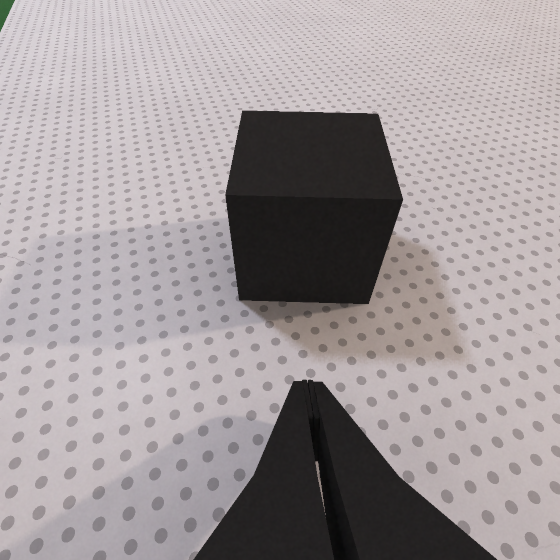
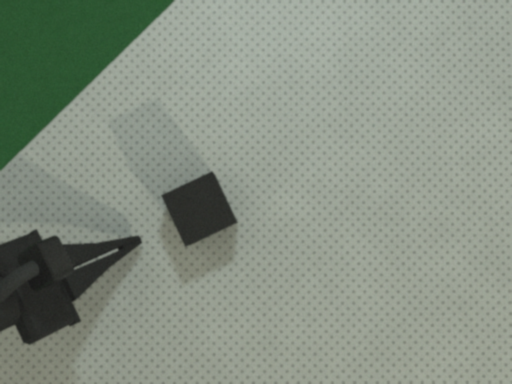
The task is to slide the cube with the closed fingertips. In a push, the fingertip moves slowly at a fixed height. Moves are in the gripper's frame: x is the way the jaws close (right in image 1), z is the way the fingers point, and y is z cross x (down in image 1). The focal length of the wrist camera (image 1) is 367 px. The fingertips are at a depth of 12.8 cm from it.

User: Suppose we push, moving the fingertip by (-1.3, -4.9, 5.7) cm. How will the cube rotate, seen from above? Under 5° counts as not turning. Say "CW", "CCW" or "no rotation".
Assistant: CW
